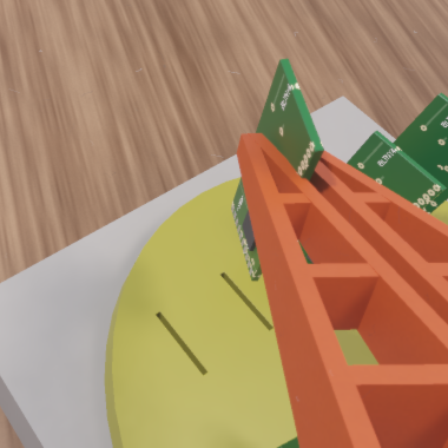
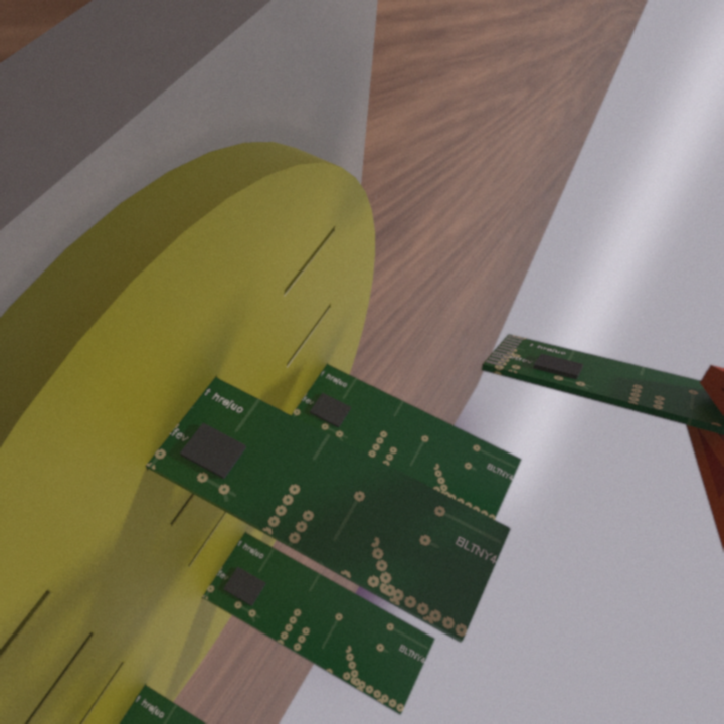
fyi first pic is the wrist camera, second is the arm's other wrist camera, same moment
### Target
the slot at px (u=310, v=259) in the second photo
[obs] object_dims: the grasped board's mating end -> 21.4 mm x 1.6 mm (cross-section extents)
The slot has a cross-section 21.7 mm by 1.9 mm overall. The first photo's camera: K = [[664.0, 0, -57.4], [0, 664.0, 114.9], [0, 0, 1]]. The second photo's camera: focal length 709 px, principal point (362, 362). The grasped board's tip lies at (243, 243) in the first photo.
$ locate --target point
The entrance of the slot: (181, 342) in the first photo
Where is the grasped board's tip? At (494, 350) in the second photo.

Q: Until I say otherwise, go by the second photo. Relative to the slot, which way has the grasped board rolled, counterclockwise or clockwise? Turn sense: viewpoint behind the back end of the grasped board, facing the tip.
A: clockwise
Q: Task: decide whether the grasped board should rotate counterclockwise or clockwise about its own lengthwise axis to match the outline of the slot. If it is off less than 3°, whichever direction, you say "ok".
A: counterclockwise
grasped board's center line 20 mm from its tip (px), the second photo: (584, 373)
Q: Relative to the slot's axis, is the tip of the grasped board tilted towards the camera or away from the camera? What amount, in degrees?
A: 9° away
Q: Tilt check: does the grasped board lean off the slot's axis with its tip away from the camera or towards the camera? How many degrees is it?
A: 9° away
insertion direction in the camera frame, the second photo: [-0.88, -0.42, 0.21]
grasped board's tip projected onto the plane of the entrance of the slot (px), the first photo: (192, 306)
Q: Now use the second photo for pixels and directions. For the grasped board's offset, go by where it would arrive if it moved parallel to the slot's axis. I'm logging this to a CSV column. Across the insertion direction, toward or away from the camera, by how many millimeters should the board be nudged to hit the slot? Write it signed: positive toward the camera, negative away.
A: 13
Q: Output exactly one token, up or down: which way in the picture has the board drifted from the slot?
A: down
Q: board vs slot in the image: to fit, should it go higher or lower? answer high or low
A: high
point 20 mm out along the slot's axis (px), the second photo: (391, 296)
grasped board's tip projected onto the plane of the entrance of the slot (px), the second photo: (324, 272)
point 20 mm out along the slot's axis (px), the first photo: (202, 318)
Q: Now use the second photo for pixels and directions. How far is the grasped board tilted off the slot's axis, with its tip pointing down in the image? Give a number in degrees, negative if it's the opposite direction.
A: 10
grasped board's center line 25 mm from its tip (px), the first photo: (260, 202)
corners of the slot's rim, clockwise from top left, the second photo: (334, 225), (334, 231), (284, 295), (284, 289)
